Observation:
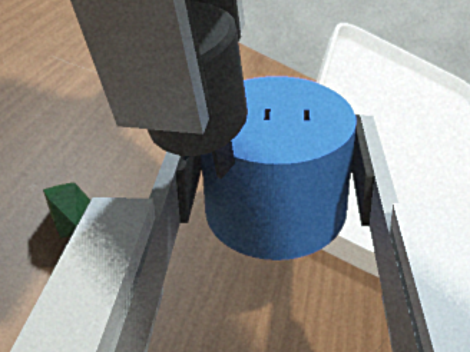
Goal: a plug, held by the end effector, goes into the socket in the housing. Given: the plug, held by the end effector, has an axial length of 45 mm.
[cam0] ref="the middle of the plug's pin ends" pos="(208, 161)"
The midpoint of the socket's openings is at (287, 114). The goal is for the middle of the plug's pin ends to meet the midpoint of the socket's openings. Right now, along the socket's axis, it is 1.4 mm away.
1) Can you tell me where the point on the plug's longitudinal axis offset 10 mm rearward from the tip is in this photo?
(202, 137)
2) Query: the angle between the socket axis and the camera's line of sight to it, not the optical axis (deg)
57°
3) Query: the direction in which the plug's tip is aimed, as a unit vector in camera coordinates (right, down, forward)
[0.06, 0.76, 0.64]
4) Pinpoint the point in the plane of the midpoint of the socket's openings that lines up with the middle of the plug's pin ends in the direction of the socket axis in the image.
(208, 165)
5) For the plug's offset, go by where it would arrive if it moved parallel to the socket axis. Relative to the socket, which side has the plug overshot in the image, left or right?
Left
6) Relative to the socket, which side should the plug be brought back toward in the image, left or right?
Right
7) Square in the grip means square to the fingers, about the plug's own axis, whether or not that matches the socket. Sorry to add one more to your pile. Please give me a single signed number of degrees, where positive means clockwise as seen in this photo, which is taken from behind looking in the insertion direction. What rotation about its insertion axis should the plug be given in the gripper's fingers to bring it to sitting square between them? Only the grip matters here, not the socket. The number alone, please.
-23
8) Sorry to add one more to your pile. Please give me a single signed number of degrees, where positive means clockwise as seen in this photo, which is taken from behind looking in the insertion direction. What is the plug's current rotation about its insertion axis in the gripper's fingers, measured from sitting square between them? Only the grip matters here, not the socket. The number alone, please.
23
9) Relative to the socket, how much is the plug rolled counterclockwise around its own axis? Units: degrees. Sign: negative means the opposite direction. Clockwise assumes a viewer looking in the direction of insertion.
-32
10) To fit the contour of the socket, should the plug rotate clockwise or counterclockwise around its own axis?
counterclockwise
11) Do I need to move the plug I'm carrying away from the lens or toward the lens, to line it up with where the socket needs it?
I need to move it away from the lens.
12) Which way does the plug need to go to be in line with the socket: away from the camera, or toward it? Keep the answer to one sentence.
It needs to go away from the camera.
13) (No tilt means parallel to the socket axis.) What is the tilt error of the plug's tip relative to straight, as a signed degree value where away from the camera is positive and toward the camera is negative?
+12°
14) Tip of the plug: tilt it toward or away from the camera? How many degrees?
Toward, 12°
